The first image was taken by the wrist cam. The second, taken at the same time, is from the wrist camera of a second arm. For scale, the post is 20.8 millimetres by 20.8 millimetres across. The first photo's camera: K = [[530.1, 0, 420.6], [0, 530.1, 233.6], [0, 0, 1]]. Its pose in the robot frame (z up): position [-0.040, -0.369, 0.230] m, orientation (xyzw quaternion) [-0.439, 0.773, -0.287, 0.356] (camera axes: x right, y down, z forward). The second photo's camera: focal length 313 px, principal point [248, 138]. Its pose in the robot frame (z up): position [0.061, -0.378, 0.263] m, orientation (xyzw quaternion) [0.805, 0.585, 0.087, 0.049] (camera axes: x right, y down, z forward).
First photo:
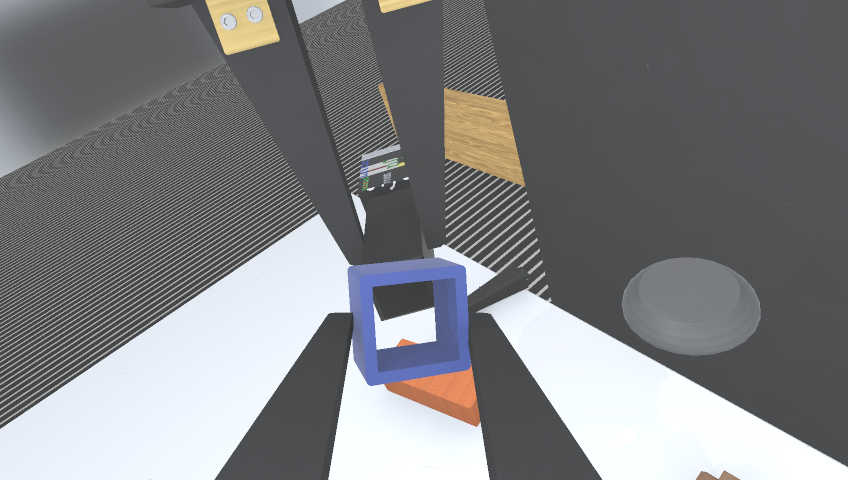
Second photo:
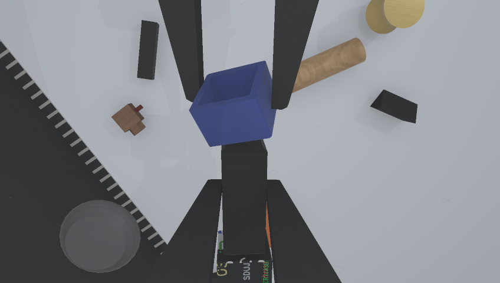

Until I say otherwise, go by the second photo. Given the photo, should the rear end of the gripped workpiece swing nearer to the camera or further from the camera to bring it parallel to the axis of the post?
Further
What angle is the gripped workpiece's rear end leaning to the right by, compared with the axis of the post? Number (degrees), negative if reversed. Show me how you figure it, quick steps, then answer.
Leading end at [245, 121]
20 mm back along its center line: [229, 85]
If it were straight, that would be at [245, 77]
The difference has a component of 15.7 px to the left
At about 2.31 px/mm, that's 15.7 / 2.31 = 6.8 mm
Its rear end leans asin(6.8 / 20) = 20° that way, so its leading end points to the right
Answer: -20
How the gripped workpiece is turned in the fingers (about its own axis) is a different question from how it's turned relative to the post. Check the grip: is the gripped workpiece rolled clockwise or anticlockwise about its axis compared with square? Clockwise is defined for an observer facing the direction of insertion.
Anticlockwise
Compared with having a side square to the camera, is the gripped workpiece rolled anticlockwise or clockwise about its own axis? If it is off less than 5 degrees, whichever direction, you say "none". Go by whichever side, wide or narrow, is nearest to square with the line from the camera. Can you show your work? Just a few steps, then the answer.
Across its leading end, its midline runs from [216, 126] to [275, 116]
Square to the camera, that would run from [215, 134] to [274, 108]
So it's rolled about 25° clockwise
Answer: Clockwise
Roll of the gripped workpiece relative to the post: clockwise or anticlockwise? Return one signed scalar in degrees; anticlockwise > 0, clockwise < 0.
-18
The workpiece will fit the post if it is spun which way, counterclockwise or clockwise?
counterclockwise
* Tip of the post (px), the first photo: [401, 292]
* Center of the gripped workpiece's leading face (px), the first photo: [398, 309]
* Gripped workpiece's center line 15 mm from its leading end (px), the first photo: [411, 320]
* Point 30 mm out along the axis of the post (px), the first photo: [402, 357]
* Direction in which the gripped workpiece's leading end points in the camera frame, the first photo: [-0.29, -0.06, 0.96]
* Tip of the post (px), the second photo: [243, 141]
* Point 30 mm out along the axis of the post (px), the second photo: [243, 77]
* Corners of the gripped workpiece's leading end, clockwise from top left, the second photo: [223, 108], [278, 97], [271, 138], [208, 147]
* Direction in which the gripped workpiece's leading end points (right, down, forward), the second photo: [0.33, 0.73, 0.59]
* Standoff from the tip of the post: 9.9 mm
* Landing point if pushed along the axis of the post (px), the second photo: [245, 141]
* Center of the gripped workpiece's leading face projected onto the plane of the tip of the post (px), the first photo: [398, 290]
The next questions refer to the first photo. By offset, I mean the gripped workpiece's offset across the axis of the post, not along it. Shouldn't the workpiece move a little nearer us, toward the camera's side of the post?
No
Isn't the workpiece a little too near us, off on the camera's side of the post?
Yes
